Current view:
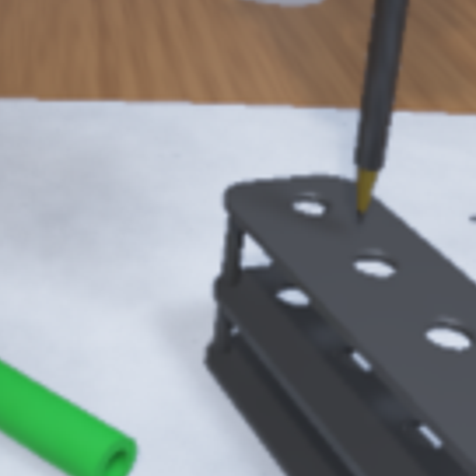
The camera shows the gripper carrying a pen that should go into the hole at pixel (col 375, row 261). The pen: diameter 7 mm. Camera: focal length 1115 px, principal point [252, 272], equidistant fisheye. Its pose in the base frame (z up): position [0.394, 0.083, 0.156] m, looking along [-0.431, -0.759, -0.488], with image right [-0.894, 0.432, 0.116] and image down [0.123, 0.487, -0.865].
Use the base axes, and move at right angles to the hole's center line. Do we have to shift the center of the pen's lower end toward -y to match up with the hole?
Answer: No

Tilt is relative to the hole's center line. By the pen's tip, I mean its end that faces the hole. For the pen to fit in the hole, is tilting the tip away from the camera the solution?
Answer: No

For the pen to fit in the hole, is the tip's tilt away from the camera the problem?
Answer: Yes

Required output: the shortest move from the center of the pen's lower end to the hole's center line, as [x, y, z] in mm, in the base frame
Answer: [1.7, 10.5, 0.0]

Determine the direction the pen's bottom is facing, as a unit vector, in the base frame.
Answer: [-0.07, -0.05, -1.00]

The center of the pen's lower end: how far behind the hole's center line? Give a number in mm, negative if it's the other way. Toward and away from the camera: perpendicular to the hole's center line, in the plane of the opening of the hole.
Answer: 9.5

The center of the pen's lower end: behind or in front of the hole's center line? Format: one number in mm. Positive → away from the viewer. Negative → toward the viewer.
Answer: 9.5

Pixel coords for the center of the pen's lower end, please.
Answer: [360, 223]

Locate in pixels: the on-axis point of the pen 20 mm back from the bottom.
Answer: [371, 142]

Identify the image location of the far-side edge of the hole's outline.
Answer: [377, 251]

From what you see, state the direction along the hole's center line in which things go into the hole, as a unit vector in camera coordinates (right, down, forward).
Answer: [-0.12, 0.86, 0.49]

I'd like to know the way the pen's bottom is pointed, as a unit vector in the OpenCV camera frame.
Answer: [-0.07, 0.83, 0.56]

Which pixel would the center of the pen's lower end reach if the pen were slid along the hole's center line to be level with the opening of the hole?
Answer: [357, 237]

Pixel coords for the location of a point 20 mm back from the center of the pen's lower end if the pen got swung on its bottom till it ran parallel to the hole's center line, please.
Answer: [375, 139]

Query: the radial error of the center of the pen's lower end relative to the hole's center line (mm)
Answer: 10.6
